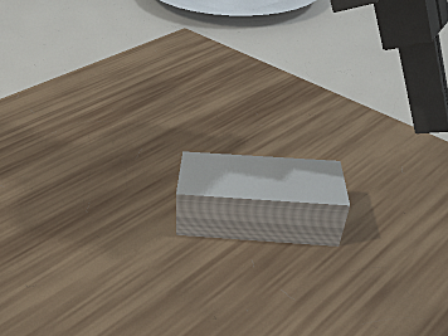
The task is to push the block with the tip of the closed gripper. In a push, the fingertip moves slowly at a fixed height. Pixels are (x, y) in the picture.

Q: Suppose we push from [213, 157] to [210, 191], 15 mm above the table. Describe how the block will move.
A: It slides, and turns counterclockwise by about 25° (seen from above).
